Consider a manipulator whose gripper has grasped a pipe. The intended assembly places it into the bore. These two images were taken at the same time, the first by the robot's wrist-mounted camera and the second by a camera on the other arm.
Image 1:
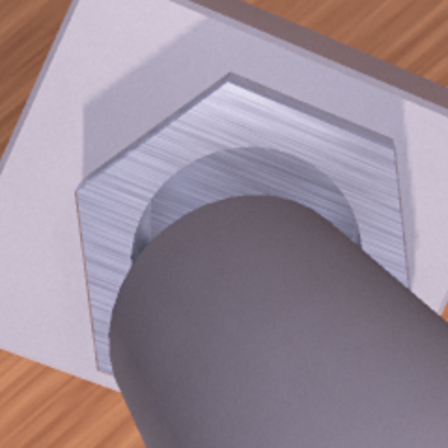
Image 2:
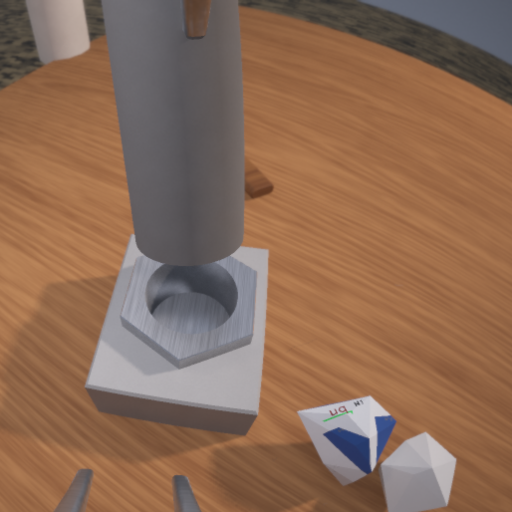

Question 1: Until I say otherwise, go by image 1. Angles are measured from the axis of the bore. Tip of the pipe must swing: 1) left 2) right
2
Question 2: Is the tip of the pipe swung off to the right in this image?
No.
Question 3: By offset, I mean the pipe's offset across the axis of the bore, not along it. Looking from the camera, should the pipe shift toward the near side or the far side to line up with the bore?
Far side
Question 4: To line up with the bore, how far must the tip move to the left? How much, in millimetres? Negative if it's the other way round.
0.5
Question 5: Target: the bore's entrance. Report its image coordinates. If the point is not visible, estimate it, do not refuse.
(248, 258)
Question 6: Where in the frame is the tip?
(242, 322)
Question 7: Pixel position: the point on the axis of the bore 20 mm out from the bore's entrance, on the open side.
(242, 297)
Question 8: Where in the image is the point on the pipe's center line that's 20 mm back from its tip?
(282, 375)
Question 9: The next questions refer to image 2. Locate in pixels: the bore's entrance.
(191, 292)
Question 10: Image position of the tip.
(189, 235)
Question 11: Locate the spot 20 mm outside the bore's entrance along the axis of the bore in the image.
(192, 261)
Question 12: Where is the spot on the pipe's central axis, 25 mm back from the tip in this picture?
(184, 166)
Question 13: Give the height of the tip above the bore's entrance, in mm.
33.9
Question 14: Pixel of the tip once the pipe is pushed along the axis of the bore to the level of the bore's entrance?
(188, 292)
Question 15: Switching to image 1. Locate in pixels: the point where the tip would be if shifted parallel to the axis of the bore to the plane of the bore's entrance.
(252, 252)
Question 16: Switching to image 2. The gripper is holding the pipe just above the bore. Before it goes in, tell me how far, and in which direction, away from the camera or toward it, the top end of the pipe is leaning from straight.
17 degrees, away from the camera
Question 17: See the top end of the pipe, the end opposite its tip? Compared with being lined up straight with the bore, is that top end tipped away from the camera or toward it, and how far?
Away from the camera, 17 degrees.
